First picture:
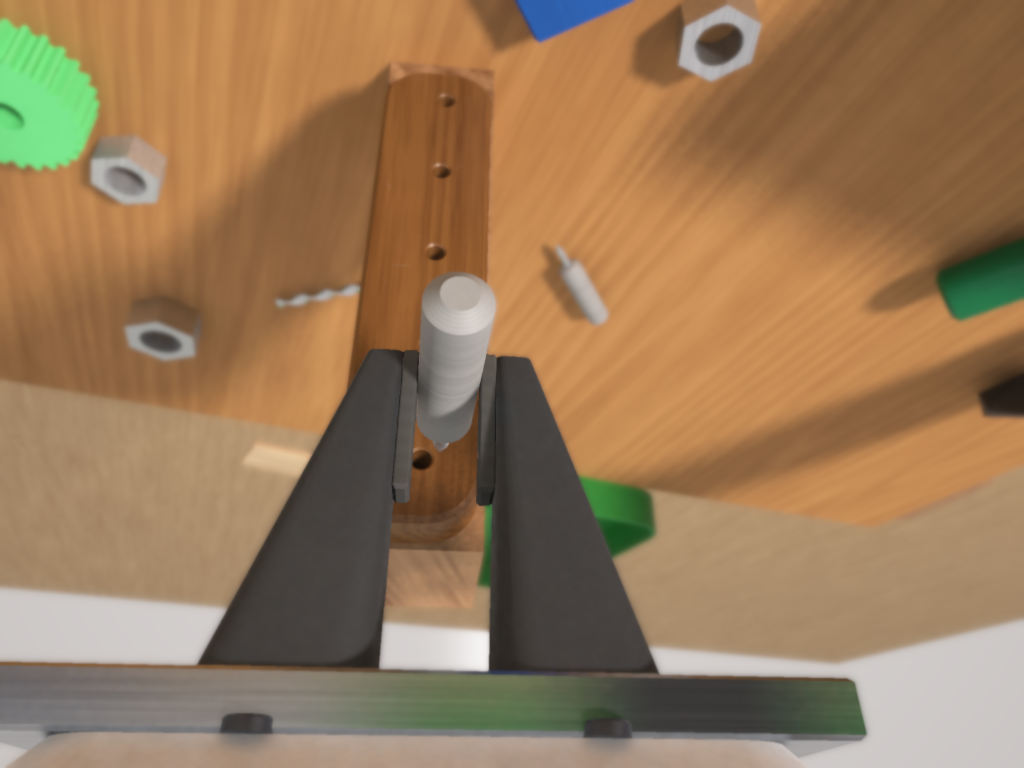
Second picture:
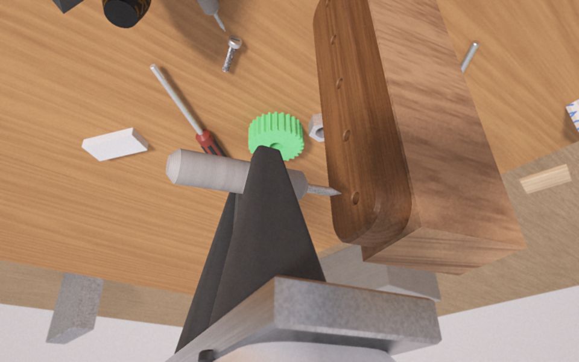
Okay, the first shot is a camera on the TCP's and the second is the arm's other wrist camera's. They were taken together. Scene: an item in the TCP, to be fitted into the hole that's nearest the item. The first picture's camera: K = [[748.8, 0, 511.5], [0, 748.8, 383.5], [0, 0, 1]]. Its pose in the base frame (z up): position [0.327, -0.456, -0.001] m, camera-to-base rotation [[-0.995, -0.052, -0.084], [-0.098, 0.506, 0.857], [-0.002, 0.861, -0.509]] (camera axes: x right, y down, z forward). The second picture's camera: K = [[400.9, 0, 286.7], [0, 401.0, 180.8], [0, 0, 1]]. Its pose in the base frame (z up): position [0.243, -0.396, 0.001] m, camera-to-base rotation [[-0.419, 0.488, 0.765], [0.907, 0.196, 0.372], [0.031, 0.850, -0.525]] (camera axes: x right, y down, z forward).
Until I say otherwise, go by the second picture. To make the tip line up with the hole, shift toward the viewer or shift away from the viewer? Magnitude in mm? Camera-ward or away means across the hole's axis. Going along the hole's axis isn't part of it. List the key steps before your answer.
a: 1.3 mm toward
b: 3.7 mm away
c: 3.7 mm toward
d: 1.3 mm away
The second picture: tip at [341, 193], hole at [355, 198]
The first picture: tip at [439, 450], hole at [421, 458]
Let g be the gap along the axis, d the offset away from the second picture's camera, and s the offset downward in the second picture
s ≈ -0.5 mm
In the second picture it looks 4.2 mm out along the axis: 0.85 g + 0.53 d = 4.2
In the first picture it looks 3.2 mm across the axis (right is positive): -0.78 d - 0.62 s = 3.2
Solving: g = 7.3 mm, d = -3.7 mm
So: b
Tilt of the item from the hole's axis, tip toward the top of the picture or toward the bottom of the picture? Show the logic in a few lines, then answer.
Tip at [341, 193]
50 mm back along its center line: [168, 164]
If it were straight, that would be at [167, 156]
The difference has a component of 8.2 px toward the bottom of the picture
At about 4.11 px/mm, that's 8.2 / 4.11 = 2.0 mm
Its back end leans asin(2.0 / 50) = 2° that way, so its tip points toward the top of the picture
So: Up
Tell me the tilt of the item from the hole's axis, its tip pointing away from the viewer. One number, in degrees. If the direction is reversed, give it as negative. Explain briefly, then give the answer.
If it were straight, the item would be seen about 60° from end-on
It's seen about 56° from end-on
Its back end leans 60 - 56 = 4° toward the viewer, so its tip points away from the viewer
So: 4
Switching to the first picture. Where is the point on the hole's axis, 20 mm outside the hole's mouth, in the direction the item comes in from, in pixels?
[420, 406]
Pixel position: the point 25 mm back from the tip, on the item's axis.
[448, 388]
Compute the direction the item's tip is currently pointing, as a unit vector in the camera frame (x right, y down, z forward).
[-0.13, 0.44, 0.89]
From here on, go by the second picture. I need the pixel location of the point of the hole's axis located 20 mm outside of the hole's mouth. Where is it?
[297, 185]
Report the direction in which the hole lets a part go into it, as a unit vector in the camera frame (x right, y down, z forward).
[0.91, 0.20, 0.37]
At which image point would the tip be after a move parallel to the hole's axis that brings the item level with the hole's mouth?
[361, 197]
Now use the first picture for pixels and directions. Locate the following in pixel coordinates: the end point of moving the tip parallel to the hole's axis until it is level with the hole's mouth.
[439, 468]
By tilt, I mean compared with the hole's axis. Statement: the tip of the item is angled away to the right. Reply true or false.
false
